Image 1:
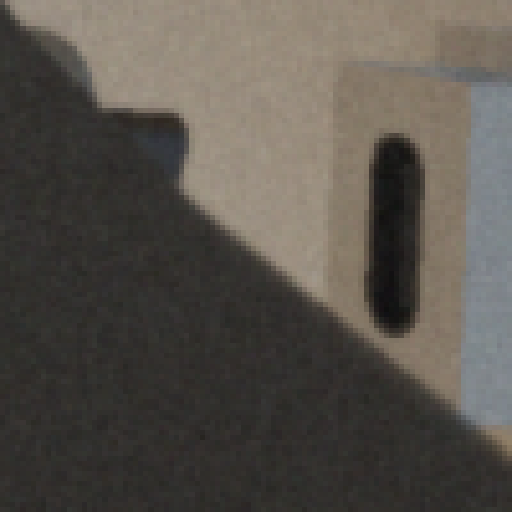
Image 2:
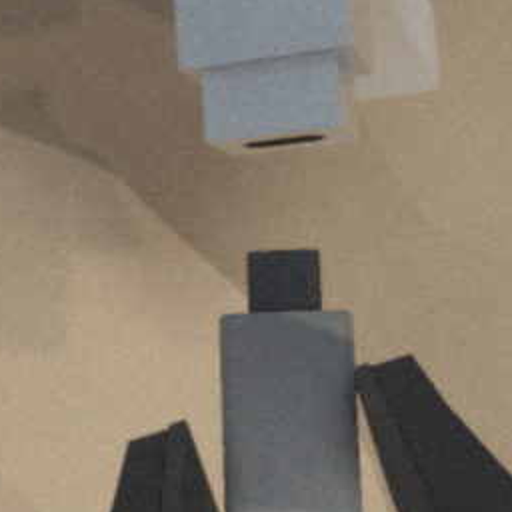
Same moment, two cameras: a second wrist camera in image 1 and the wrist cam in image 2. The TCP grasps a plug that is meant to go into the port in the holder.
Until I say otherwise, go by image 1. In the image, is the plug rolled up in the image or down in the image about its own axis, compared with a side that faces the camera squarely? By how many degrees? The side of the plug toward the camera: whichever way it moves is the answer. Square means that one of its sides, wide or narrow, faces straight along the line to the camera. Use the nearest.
Down, 21.4°
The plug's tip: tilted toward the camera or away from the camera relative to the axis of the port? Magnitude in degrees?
Away, 1.9°
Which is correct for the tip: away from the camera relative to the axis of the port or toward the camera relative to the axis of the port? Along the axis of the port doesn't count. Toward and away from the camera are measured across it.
Away
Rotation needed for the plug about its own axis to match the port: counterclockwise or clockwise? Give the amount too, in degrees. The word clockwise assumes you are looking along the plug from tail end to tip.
Counterclockwise, 13.4°
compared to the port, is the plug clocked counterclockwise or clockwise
clockwise
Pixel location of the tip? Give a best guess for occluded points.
(163, 198)
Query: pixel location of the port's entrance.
(394, 234)
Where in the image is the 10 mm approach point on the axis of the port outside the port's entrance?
(219, 231)
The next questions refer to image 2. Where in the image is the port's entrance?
(283, 141)
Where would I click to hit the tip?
(282, 250)
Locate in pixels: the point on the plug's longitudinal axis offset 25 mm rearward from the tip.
(291, 476)
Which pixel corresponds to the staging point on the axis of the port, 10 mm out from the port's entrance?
(289, 229)
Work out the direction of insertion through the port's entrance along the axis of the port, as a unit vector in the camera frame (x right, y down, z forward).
[-0.06, -0.99, 0.11]
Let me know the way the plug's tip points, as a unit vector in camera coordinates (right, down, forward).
[-0.03, -0.99, 0.13]
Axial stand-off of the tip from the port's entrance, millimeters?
12 mm
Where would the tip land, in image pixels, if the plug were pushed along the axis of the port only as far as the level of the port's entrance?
(275, 144)
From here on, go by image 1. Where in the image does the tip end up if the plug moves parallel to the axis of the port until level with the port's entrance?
(377, 202)
